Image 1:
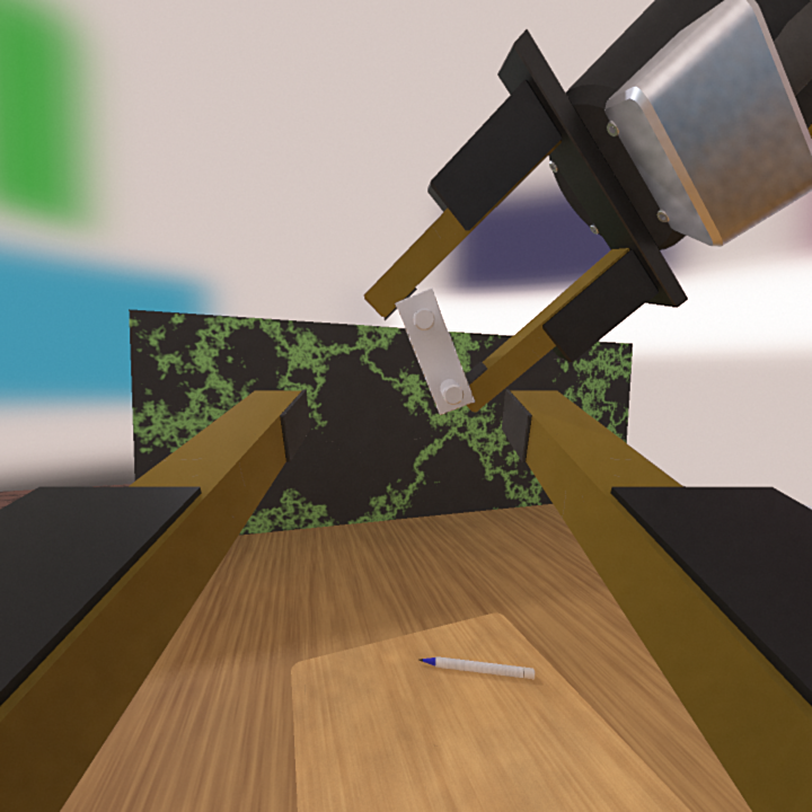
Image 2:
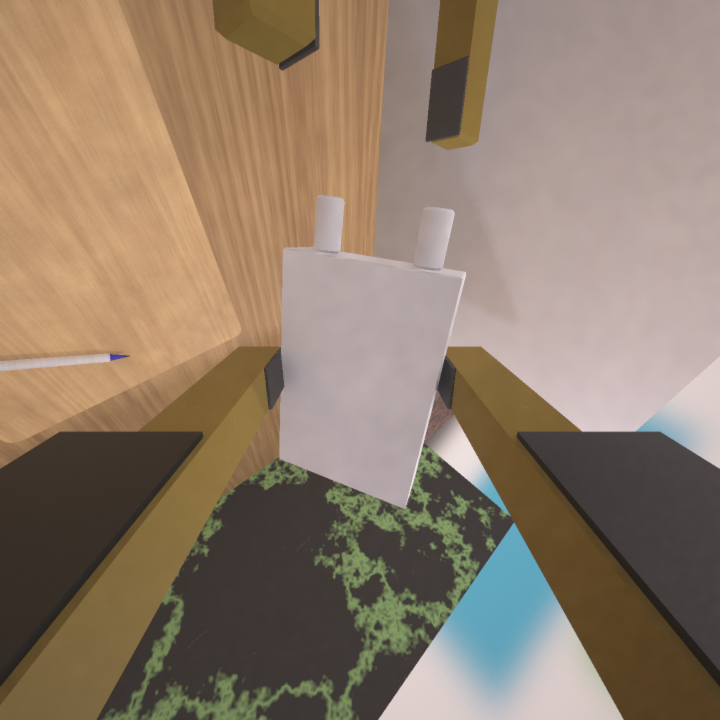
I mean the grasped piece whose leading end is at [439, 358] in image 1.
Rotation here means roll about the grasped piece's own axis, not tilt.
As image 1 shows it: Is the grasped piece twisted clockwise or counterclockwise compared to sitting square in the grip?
clockwise
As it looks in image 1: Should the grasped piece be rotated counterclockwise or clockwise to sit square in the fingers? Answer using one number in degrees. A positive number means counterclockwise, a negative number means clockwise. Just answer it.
21
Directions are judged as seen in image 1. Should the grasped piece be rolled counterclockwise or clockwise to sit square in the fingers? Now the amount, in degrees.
counterclockwise, 21°
